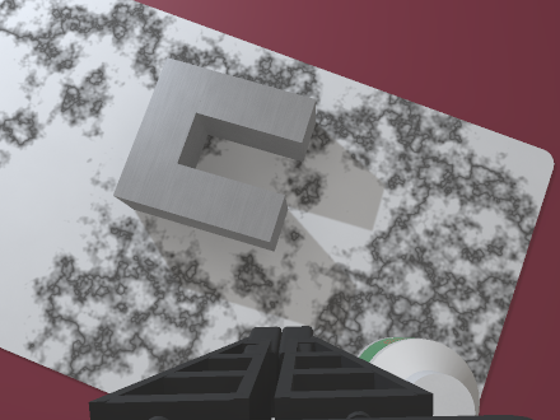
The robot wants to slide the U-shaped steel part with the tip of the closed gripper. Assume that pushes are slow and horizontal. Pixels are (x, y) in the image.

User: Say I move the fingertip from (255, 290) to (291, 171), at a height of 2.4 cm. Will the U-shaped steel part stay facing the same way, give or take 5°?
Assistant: No
